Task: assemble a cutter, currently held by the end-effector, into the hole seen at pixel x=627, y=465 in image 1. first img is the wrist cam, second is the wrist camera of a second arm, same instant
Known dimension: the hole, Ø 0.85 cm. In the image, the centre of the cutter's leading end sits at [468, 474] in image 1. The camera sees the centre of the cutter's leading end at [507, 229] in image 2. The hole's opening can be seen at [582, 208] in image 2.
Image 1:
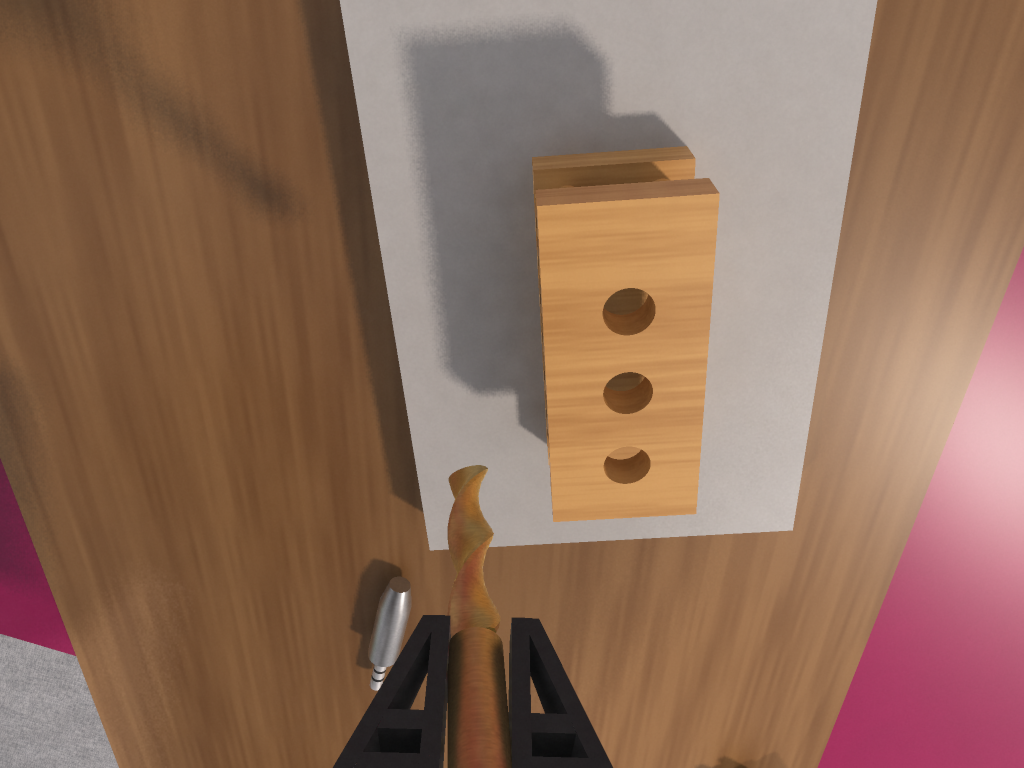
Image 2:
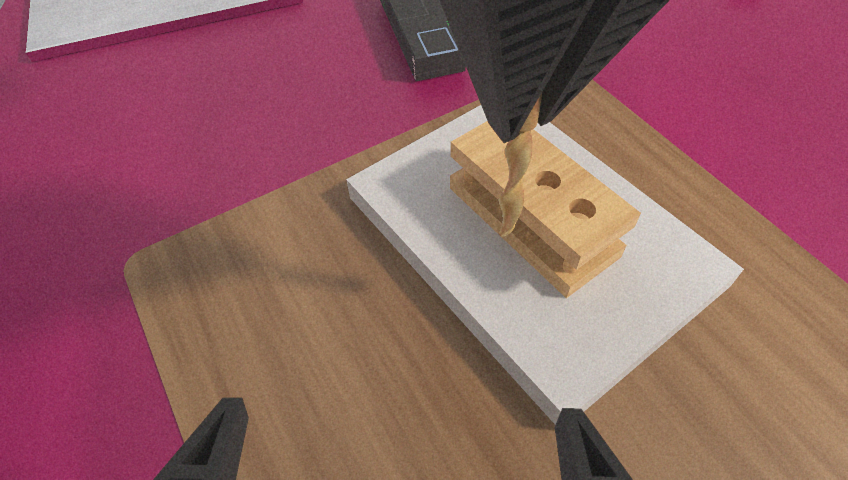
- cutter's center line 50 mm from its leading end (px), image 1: [478, 716]
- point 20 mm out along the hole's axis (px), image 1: [643, 542]
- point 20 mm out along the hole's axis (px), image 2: [596, 165]
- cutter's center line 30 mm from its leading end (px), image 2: [518, 151]
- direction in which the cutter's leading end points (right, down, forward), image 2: [0.02, 0.66, 0.75]
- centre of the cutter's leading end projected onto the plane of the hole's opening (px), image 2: [505, 242]
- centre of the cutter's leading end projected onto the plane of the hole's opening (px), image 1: [469, 450]
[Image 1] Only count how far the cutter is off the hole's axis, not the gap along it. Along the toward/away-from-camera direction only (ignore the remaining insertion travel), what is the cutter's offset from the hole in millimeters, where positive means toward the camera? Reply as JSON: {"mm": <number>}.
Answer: {"mm": 6}
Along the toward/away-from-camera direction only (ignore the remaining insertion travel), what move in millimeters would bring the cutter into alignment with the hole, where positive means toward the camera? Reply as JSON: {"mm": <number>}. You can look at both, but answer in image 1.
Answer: {"mm": -6}
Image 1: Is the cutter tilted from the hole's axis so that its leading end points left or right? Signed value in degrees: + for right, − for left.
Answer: -4
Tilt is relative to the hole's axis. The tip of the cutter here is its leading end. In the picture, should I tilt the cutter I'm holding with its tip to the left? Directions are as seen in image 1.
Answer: No
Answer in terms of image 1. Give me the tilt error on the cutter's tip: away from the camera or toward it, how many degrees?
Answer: Away from the camera, 4°
